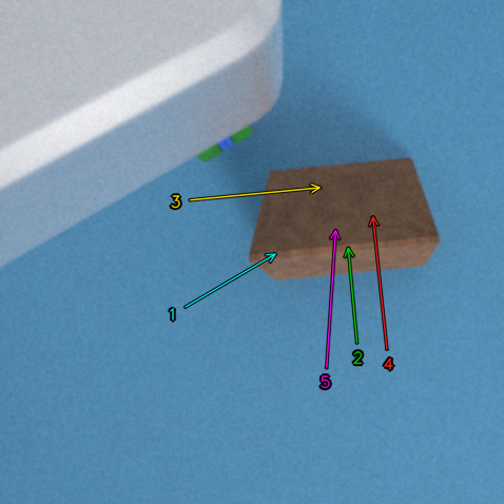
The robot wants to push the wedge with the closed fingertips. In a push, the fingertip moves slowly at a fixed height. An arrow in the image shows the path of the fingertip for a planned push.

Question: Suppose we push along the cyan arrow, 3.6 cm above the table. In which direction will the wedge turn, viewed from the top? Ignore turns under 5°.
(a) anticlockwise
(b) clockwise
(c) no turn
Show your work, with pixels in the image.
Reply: The push goes from (185, 307) to (275, 254).
In the image, it goes mostly right.
The center of mass is at (345, 224). Projected to the push's height, it's at (342, 210).
The push's line passes through the center of mass.
Pushing right, through the center of mass, slides it with almost no turn.
Answer: c
